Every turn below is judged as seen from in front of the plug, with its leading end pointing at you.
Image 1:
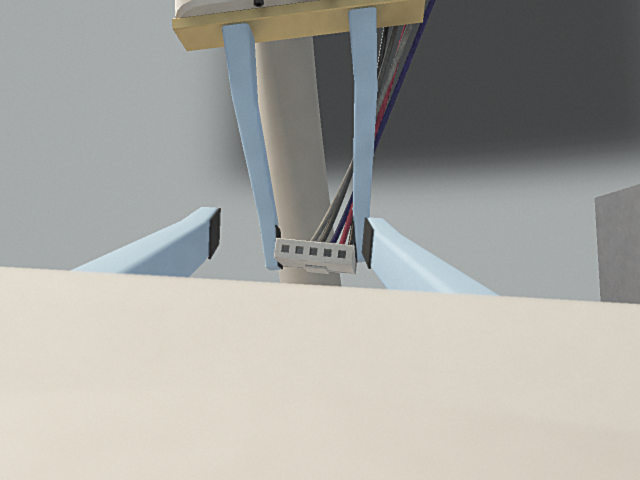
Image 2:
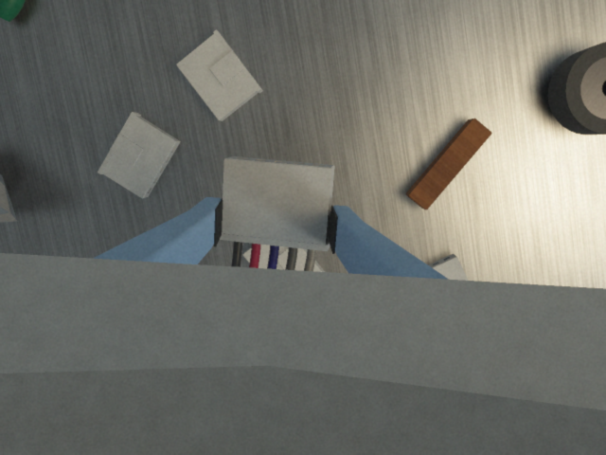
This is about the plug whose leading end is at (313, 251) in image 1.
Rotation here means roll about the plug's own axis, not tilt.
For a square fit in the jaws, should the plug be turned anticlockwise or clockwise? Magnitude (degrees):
11 degrees anticlockwise
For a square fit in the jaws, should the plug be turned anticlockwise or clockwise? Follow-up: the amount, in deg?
11 degrees anticlockwise
